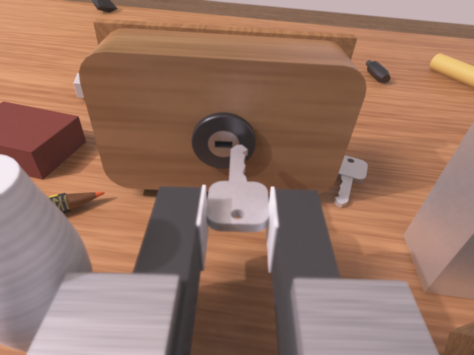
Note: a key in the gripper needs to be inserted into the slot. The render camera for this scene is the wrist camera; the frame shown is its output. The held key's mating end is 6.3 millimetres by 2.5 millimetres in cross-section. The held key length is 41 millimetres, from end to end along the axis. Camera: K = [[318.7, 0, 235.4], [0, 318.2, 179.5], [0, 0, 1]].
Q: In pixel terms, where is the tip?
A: (239, 147)

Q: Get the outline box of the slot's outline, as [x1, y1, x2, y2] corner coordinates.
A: [214, 140, 232, 148]

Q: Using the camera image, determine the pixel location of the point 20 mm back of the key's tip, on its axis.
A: (238, 180)

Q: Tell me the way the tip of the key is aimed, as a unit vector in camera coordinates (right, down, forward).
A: [0.02, -0.64, 0.77]

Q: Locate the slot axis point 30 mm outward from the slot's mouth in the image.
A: (221, 196)

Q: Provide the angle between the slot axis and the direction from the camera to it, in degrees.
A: 34

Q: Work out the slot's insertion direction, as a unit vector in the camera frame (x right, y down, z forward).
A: [-0.01, -0.65, 0.76]

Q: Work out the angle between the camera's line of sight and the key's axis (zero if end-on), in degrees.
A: 34

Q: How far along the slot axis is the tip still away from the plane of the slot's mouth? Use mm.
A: 3.8 mm

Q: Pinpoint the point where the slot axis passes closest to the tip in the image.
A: (223, 149)

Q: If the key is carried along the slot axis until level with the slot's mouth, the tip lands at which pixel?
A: (239, 142)

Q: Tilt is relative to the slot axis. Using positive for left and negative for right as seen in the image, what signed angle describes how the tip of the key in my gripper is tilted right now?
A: -2°

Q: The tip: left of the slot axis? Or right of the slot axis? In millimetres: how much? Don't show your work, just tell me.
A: 6.1 mm right

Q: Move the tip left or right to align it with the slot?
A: Left

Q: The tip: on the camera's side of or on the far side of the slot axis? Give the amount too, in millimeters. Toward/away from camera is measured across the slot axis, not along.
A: 1.2 mm to the camera's side

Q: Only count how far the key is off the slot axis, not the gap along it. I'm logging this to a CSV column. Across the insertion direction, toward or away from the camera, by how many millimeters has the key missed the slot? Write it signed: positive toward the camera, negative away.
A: 1.2

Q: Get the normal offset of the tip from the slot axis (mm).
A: 6.2
